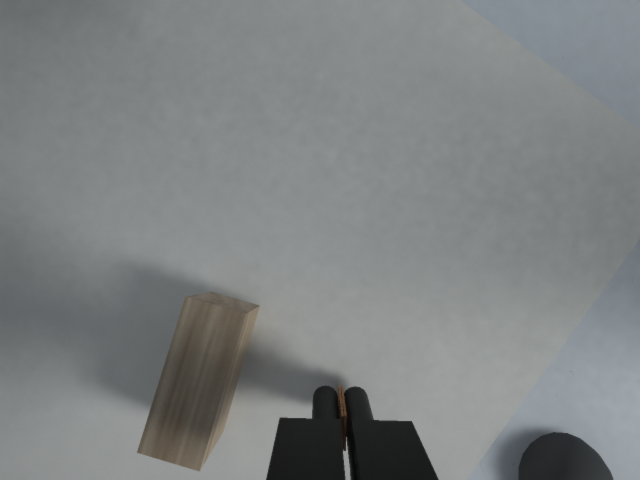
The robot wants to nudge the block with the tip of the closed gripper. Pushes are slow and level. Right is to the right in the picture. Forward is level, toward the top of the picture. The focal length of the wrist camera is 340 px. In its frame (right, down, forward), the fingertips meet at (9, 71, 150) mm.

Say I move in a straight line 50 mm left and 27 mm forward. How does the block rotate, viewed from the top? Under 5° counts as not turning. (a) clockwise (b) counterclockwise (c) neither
b
